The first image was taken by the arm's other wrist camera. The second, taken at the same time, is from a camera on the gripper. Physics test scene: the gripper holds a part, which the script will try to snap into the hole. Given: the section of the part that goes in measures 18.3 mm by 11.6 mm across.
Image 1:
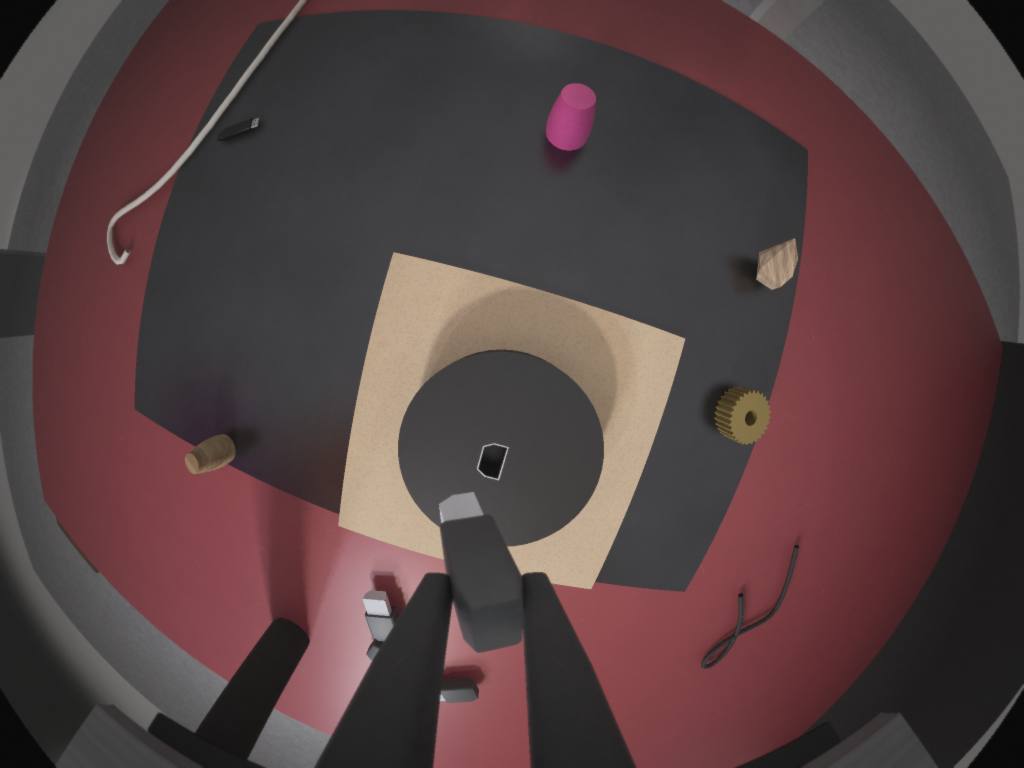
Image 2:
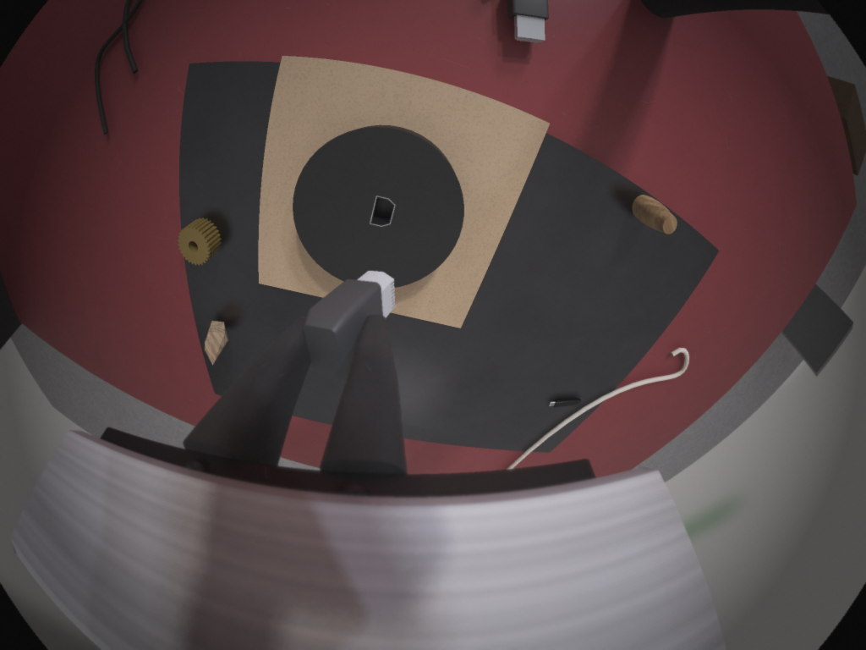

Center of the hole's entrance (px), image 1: [491, 460]
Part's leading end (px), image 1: [457, 516]
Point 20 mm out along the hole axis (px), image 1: [490, 474]
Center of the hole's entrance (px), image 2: [382, 212]
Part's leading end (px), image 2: [382, 291]
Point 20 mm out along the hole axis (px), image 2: [378, 222]
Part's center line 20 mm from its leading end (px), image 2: [361, 312]
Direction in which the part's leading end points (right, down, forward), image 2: [0.26, -0.49, 0.83]
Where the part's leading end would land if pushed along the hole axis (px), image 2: [396, 224]
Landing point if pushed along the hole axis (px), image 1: [475, 445]

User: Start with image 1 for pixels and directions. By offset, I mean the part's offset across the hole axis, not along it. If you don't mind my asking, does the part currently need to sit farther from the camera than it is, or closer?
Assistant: farther

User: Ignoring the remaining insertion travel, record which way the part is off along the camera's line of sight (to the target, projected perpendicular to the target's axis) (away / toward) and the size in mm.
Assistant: Toward, 7 mm

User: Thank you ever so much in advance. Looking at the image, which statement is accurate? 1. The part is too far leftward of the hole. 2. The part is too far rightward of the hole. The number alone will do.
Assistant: 1

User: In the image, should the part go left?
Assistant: No

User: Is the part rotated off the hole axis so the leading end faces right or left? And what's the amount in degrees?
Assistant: 18° left

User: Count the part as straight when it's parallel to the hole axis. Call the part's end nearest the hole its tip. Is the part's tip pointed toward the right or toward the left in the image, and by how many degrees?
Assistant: Toward the left, 18°

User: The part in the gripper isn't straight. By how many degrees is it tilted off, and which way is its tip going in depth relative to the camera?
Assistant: 5°, tip toward the camera

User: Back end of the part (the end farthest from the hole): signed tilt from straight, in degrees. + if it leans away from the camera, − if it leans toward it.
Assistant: 5°

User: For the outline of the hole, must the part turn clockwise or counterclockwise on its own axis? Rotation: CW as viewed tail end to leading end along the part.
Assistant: Clockwise

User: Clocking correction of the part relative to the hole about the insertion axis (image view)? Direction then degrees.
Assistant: CW 17 deg

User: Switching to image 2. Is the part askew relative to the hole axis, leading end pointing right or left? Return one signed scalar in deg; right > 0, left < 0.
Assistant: +18
